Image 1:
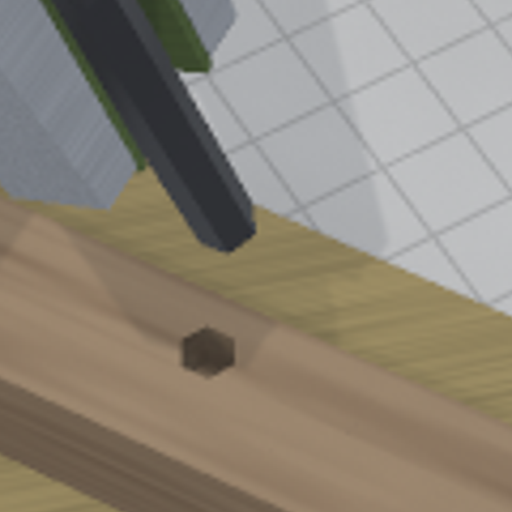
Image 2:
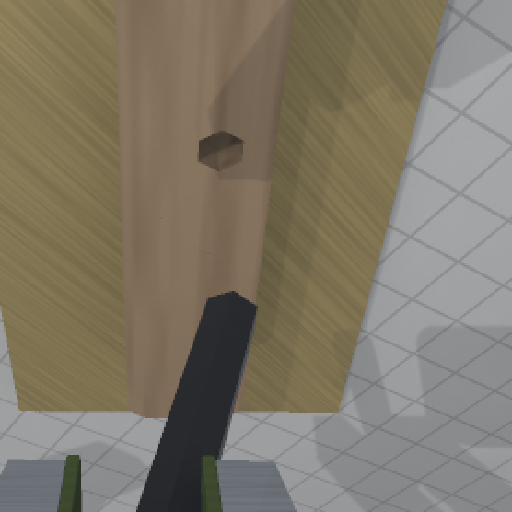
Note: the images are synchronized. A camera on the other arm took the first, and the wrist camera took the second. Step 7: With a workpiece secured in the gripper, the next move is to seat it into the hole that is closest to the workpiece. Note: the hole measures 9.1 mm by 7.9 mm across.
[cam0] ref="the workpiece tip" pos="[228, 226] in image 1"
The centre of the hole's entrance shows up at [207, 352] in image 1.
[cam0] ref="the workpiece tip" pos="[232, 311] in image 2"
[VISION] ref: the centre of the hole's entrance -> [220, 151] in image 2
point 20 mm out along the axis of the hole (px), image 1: [203, 276]
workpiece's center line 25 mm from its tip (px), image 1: [175, 140]
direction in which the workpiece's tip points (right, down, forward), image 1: [0.25, 0.25, 0.94]
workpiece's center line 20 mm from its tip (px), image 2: [205, 401]
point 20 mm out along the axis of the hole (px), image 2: [227, 226]
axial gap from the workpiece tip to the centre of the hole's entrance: 35 mm
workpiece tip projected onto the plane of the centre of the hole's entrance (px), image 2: [220, 169]
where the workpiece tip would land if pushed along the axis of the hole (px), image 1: [232, 362]

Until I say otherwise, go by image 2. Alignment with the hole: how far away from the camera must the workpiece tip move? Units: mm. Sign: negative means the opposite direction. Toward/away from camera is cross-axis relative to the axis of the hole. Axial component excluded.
-4

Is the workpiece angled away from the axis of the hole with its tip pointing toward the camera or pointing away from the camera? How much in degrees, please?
10° away

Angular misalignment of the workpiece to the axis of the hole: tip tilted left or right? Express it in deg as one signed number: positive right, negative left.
13

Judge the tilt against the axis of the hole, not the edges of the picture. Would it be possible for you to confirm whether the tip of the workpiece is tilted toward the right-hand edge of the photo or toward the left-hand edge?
It is tilted toward the right-hand edge.

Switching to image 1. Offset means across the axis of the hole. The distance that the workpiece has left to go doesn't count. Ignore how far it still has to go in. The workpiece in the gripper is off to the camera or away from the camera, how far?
To the camera, 2 mm.

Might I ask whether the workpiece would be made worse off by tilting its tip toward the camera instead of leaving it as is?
No
